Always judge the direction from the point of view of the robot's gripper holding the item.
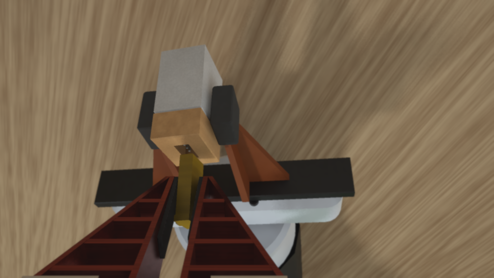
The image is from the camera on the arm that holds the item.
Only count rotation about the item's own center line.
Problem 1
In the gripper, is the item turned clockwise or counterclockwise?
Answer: counterclockwise

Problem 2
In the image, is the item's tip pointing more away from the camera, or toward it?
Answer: away
